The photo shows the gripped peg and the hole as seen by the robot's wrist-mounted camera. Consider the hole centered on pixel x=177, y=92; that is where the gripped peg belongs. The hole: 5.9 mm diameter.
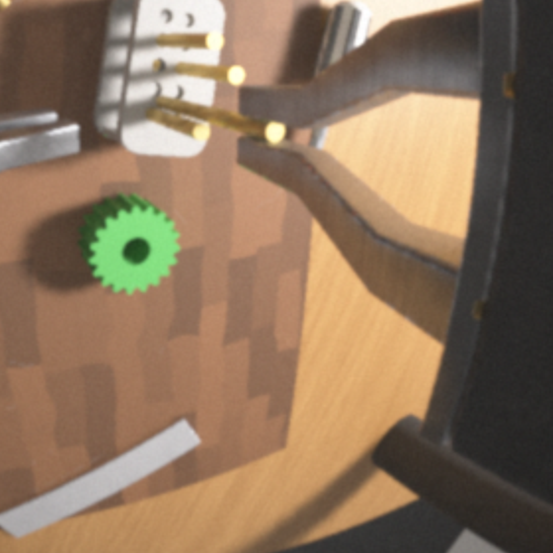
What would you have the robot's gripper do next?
Shift the gripped peg 5 mm toward the top of the picture and 6 mm to the far side. Then slide it straight in.
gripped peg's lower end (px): [162, 102]
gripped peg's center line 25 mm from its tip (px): [191, 110]
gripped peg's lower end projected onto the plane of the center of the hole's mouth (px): [161, 101]
